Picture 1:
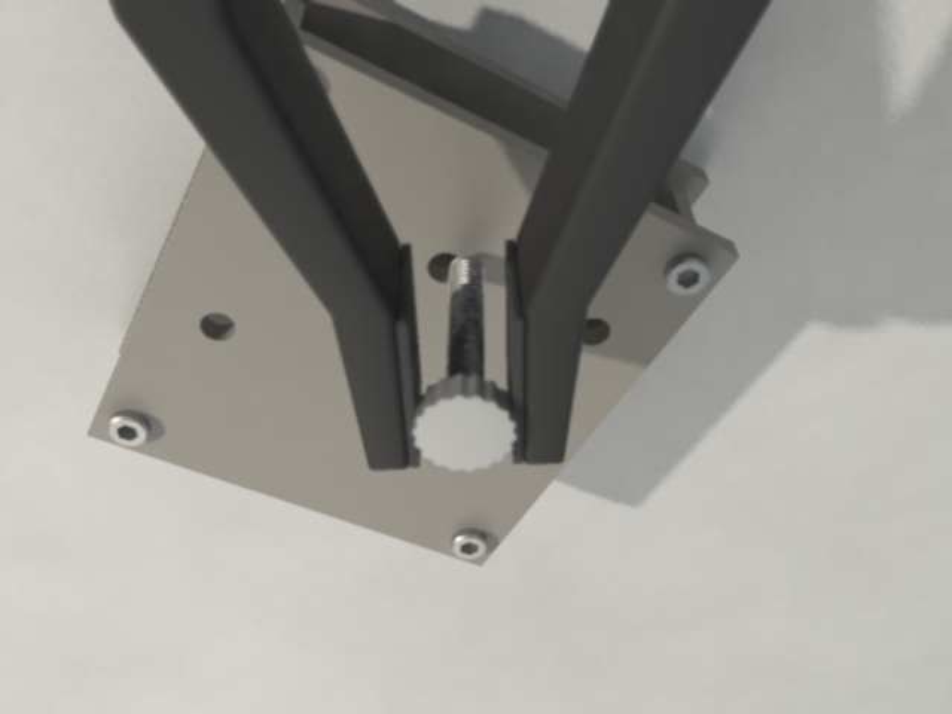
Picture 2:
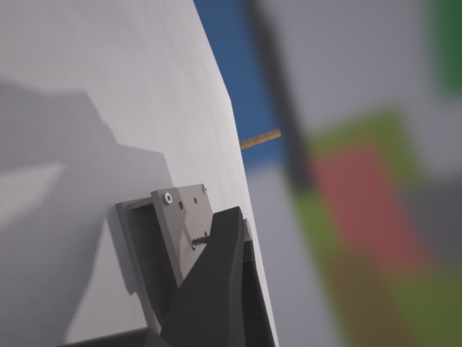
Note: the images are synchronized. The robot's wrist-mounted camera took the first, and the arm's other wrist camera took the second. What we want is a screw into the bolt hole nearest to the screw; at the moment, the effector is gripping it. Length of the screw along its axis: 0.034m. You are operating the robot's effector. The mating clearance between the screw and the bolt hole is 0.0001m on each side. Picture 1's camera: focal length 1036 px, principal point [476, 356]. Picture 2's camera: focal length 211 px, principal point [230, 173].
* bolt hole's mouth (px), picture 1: [445, 268]
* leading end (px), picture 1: [466, 269]
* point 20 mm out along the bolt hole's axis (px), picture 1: [446, 356]
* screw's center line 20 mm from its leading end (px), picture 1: [465, 359]
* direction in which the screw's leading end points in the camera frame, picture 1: [0.00, -0.63, 0.78]
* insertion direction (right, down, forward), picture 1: [-0.03, -0.63, 0.77]
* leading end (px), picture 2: [193, 243]
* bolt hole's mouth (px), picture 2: [193, 246]
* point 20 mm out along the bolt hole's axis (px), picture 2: [225, 237]
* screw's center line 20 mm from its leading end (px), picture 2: [225, 234]
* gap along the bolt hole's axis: 1.6 mm
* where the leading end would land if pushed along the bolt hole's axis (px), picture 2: [190, 243]
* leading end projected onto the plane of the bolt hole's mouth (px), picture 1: [466, 262]

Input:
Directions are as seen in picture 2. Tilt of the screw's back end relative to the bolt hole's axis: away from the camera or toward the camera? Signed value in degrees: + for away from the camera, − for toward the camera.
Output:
1

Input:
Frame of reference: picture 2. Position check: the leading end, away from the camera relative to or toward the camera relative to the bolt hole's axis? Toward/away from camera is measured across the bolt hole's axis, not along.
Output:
toward

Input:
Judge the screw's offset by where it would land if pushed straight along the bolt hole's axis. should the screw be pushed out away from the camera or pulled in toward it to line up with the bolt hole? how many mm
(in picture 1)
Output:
pushed out away from the camera, 0.8 mm

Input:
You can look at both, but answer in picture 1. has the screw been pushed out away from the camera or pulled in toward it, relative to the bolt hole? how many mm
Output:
pulled in toward the camera, 0.8 mm
